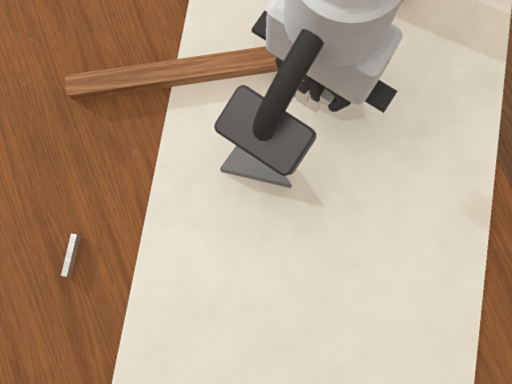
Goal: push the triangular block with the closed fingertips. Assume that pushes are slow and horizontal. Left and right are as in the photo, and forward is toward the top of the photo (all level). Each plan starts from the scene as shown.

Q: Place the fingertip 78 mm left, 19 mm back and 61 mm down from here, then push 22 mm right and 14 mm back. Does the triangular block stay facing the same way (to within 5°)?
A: Yes.

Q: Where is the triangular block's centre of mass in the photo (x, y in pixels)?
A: (253, 161)

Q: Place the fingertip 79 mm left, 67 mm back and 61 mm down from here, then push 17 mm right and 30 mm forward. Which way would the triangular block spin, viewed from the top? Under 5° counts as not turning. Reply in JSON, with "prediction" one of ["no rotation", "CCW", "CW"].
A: {"prediction": "CW"}

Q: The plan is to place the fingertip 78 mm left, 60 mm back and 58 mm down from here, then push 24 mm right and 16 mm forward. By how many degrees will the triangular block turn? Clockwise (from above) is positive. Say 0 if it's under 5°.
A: 20

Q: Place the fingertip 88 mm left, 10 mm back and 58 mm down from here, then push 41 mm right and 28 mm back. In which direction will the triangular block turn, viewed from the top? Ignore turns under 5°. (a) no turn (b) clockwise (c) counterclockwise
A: a

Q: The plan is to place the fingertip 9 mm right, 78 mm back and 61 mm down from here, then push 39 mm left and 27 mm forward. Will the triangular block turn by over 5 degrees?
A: No.

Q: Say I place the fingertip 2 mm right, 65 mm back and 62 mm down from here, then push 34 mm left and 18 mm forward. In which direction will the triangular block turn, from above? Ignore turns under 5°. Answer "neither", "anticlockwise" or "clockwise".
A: clockwise

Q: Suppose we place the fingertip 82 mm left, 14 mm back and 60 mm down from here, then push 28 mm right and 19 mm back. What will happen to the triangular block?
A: It slides along with almost no turn.

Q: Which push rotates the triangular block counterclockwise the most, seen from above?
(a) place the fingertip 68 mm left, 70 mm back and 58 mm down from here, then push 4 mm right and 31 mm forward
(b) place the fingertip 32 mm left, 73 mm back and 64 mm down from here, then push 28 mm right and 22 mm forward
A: (b)
